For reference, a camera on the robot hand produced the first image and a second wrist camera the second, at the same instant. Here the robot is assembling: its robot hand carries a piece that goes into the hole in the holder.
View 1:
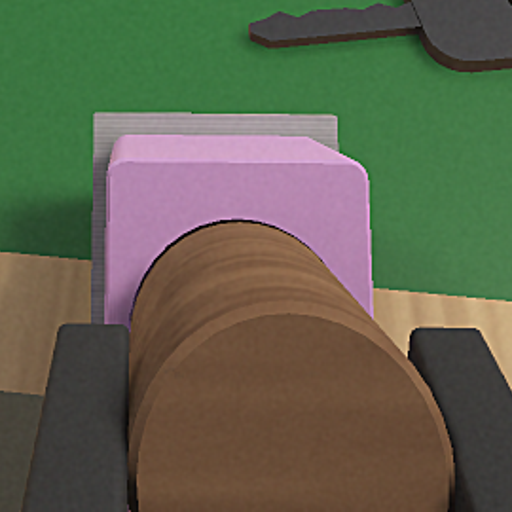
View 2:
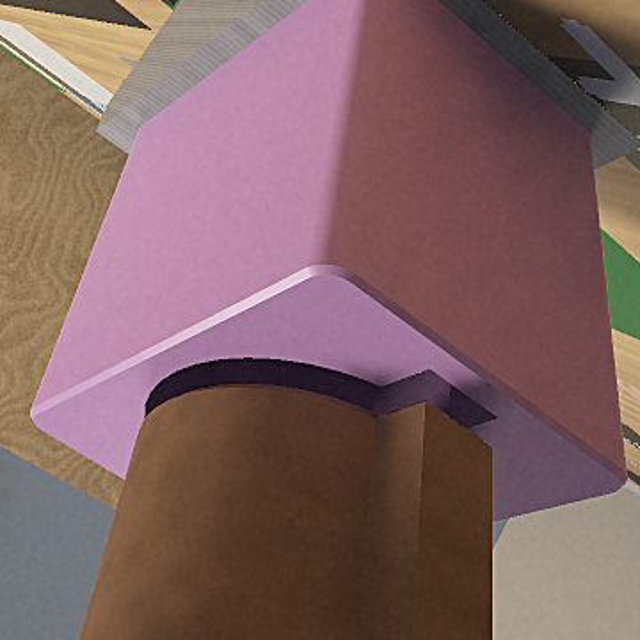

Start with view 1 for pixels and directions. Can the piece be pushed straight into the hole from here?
Yes. It's lined up and straight, so guide it straight in.
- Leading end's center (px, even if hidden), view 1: (240, 338)
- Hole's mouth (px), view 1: (239, 337)
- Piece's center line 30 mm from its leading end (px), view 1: (281, 451)
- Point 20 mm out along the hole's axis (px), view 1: (263, 402)
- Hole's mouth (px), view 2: (299, 451)
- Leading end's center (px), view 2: (295, 468)
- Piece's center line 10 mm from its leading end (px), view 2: (270, 627)
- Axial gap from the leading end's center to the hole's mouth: 1 mm
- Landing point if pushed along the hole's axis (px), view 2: (298, 451)
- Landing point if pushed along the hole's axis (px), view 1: (239, 335)
